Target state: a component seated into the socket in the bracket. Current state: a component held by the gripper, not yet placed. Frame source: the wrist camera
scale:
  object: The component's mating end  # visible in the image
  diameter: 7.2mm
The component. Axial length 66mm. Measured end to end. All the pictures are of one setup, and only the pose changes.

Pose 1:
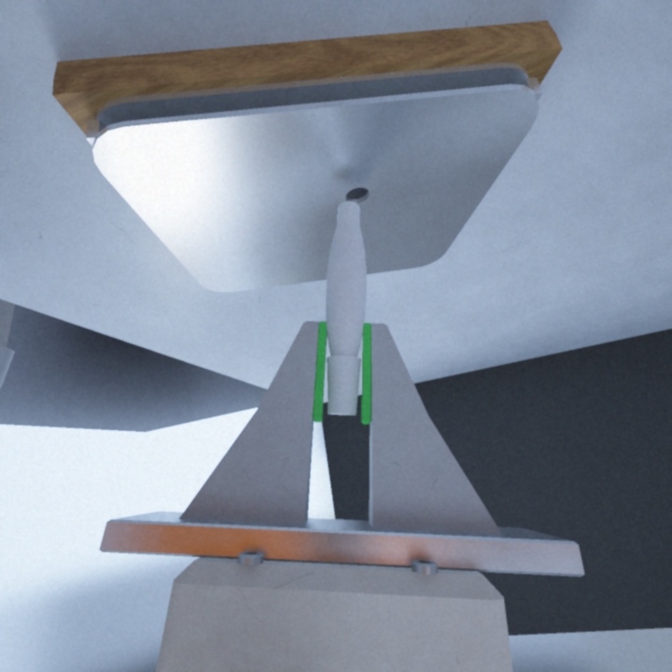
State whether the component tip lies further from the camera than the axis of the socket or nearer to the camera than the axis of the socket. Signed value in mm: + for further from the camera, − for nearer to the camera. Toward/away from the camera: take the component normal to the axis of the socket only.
-4.1

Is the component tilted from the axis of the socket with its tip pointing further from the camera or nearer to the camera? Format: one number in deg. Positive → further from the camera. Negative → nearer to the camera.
2.2

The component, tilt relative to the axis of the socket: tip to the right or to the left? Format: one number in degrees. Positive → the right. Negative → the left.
10.8

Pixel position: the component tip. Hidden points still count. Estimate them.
x=349, y=208

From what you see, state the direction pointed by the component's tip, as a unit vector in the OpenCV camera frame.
[0.04, -0.96, 0.26]

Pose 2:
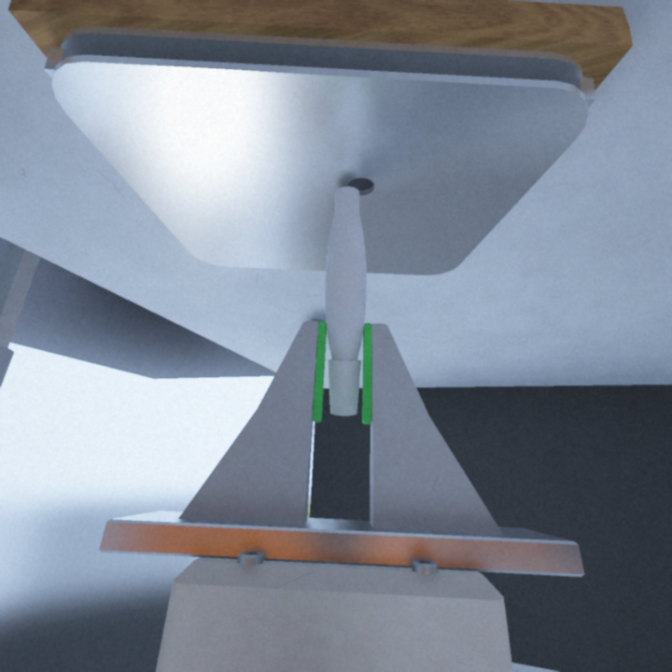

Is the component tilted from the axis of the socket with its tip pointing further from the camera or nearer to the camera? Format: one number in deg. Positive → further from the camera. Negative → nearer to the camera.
-10.5

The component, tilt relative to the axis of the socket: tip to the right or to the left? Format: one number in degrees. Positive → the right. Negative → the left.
-0.8

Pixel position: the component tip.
x=347, y=192

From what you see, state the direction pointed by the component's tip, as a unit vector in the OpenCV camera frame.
[0.02, -1.00, 0.03]

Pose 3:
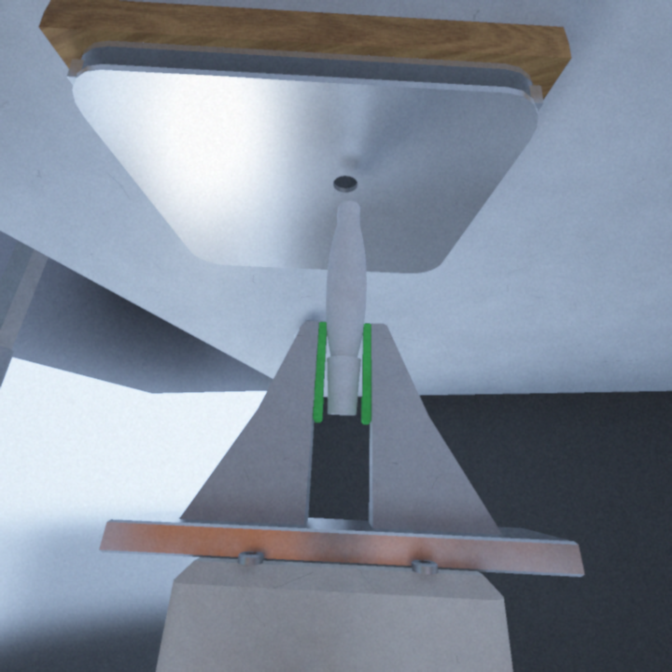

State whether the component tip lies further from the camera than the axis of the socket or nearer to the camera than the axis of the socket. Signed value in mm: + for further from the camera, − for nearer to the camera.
0.1

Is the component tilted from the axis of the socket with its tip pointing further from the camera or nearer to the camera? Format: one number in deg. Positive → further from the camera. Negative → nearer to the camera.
0.0

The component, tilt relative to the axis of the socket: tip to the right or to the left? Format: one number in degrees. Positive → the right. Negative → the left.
0.0

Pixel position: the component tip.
x=349, y=207

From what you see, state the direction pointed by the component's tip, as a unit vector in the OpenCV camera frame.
[0.04, -0.97, 0.25]

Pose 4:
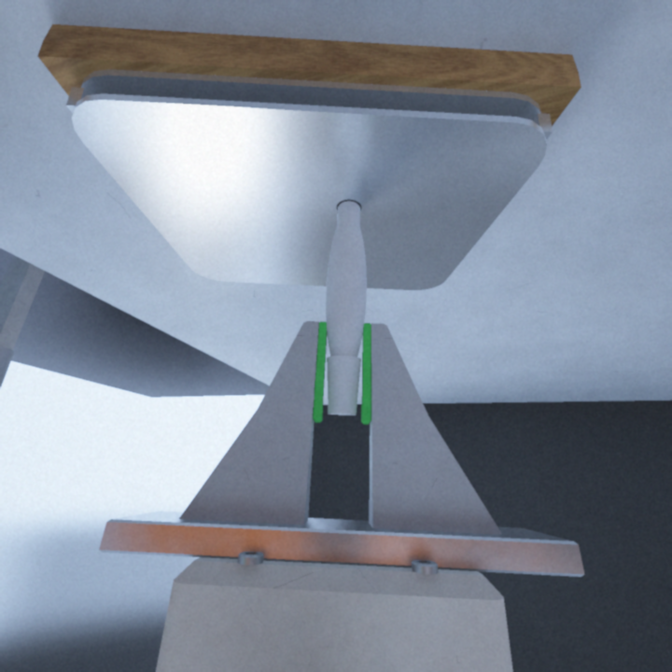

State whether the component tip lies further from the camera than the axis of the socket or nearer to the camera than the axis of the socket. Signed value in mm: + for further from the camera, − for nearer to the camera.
0.0

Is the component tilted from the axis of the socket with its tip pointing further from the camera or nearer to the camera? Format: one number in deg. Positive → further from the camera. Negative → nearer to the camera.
0.0

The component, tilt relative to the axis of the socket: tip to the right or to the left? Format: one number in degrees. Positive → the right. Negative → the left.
0.0

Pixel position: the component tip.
x=349, y=208

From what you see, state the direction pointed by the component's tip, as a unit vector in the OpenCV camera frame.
[0.04, -0.96, 0.26]

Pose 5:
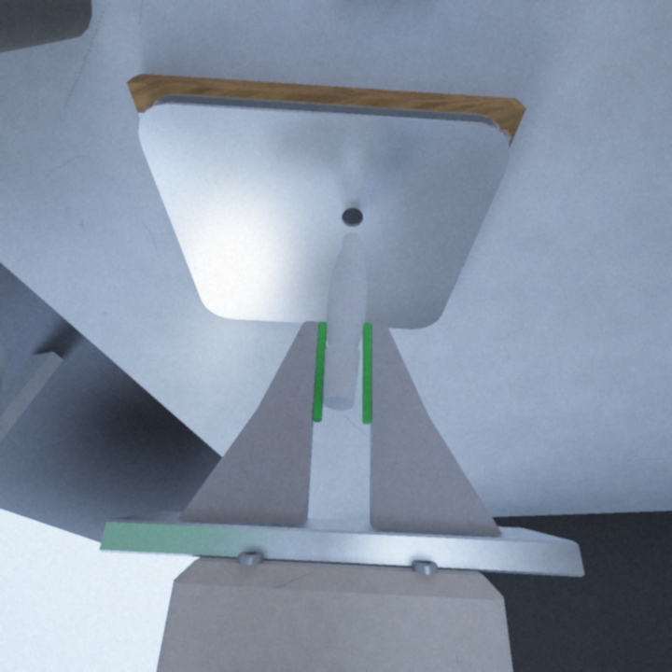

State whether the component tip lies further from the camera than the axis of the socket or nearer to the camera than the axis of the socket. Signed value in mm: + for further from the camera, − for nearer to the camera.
2.5

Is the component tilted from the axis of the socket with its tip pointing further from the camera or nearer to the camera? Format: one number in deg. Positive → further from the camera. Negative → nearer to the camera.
0.0

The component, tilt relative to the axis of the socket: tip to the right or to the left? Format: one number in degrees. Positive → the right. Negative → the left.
2.2

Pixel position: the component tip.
x=352, y=240

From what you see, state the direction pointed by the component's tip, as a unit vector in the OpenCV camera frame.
[0.08, -0.79, 0.61]

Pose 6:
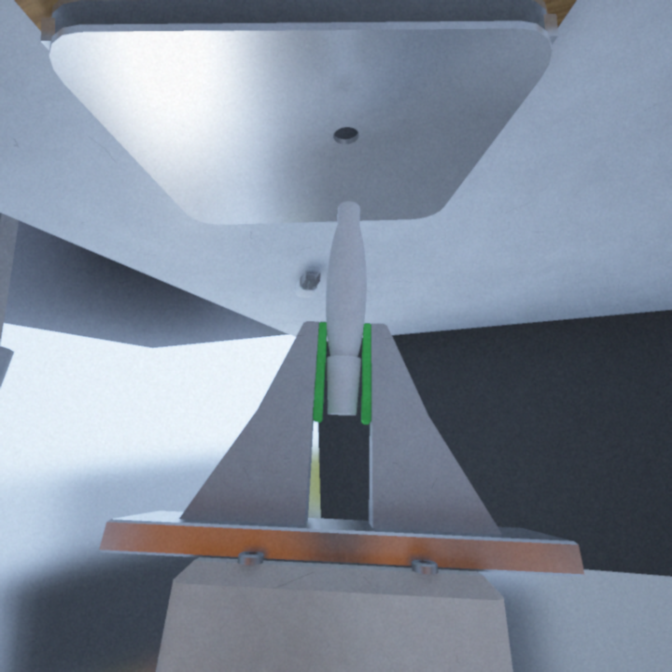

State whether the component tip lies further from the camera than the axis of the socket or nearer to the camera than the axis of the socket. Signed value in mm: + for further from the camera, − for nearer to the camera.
4.9

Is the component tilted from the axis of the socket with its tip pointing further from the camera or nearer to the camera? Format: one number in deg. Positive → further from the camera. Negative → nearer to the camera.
10.9

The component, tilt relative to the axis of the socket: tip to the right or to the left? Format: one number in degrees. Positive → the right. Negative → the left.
3.8

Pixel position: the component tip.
x=349, y=208

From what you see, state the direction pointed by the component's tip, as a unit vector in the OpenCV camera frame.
[0.04, -0.96, 0.26]

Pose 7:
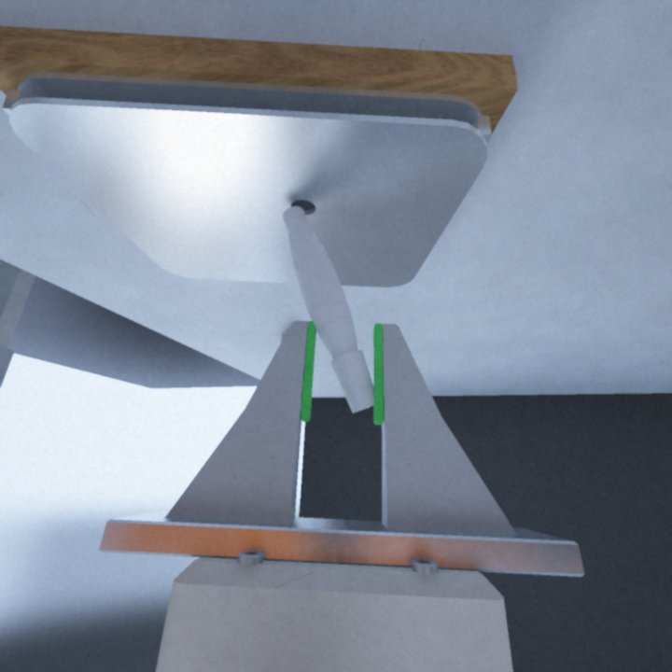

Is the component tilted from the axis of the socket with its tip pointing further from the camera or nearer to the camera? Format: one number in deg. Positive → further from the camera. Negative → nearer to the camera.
4.7

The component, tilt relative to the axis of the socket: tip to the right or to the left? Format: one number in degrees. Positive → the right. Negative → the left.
-21.5

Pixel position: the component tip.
x=292, y=213

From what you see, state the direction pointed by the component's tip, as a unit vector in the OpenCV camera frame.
[-0.34, -0.91, 0.24]

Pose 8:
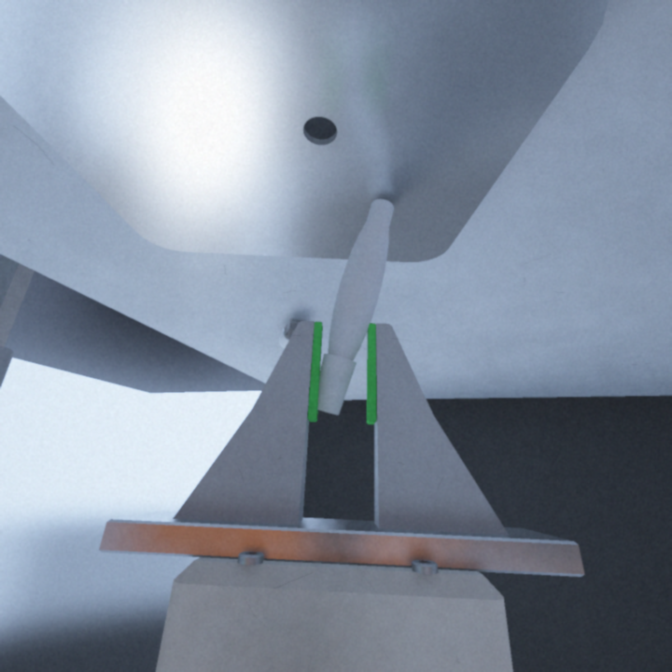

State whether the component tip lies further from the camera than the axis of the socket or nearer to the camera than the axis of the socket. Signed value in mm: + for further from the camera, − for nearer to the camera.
26.9

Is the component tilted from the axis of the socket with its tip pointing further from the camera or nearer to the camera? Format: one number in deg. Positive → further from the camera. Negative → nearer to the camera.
-4.0

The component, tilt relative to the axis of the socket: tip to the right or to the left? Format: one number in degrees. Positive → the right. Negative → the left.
13.6

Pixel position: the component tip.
x=382, y=205

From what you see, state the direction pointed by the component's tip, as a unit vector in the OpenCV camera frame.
[0.27, -0.95, 0.17]
